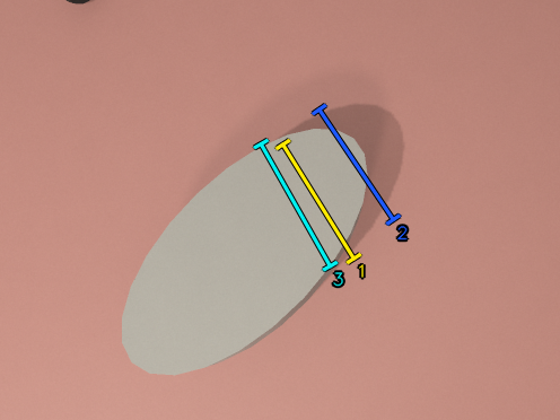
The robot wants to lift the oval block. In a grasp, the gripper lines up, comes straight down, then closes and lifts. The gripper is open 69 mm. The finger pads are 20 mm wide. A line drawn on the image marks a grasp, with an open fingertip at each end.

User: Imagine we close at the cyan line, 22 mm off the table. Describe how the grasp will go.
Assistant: A finger hits the oval block on the way in.
